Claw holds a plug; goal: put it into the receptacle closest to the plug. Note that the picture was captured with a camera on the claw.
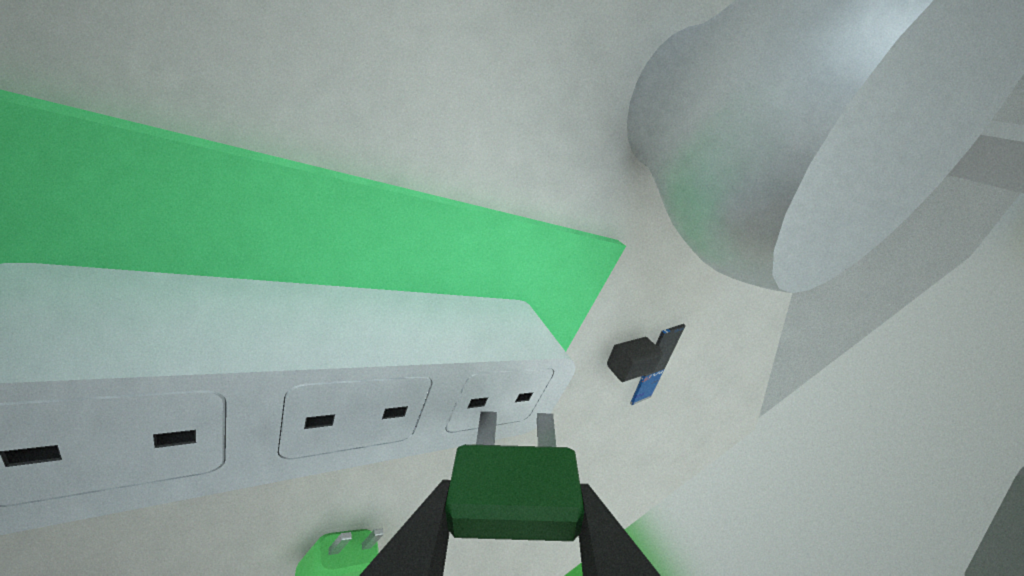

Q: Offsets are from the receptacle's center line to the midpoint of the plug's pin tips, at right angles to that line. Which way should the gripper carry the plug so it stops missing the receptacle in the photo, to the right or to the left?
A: It should carry it to the left.
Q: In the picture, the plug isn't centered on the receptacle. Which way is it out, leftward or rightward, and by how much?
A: Rightward, 2.4 mm
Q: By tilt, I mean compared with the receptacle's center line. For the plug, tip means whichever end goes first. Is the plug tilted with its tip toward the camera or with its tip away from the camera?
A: It's tilted 18° with its tip away from the camera.
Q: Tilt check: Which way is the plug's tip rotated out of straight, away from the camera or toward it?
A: The tip is rotated 18° away from the camera.
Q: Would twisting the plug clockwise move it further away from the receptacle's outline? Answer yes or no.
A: No
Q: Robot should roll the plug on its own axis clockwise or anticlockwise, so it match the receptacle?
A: clockwise
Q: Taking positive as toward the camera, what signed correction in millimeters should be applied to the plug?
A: +2.1 mm
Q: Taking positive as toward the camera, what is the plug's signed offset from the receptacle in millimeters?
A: -2.1 mm
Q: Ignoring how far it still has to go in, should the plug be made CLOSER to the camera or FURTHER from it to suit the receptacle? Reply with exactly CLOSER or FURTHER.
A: CLOSER
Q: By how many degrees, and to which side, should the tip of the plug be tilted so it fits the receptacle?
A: 22° to the left
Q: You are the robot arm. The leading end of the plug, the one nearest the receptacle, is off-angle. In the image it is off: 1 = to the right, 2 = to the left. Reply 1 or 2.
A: 1
